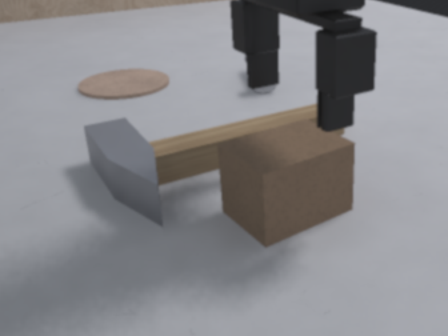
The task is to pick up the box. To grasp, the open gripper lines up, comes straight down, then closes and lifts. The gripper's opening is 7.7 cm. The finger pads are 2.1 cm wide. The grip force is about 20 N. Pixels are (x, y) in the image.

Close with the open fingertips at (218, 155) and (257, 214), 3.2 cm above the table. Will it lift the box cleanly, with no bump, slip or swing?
Yes.
